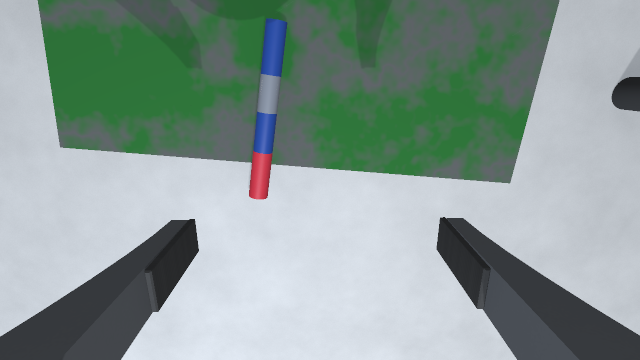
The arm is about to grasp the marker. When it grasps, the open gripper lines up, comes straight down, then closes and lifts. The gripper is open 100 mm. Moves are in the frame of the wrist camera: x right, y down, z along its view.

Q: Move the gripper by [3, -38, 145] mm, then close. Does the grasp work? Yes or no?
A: No

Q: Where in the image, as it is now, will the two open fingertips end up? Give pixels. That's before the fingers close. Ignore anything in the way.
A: [263, 162] and [381, 161]

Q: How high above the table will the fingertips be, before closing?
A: 5 mm

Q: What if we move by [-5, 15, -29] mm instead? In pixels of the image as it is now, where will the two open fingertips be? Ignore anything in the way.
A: [149, 293] and [451, 291]

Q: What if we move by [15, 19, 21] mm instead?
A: [244, 267] and [453, 265]

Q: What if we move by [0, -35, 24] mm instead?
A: [215, 154] and [420, 153]

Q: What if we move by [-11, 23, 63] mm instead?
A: [218, 256] and [383, 255]

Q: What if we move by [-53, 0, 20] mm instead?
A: [100, 227] and [311, 226]

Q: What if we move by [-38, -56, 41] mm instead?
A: [154, 117] and [340, 117]

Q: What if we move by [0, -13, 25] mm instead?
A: [216, 200] and [419, 199]

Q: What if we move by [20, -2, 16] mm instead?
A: [253, 224] and [468, 223]
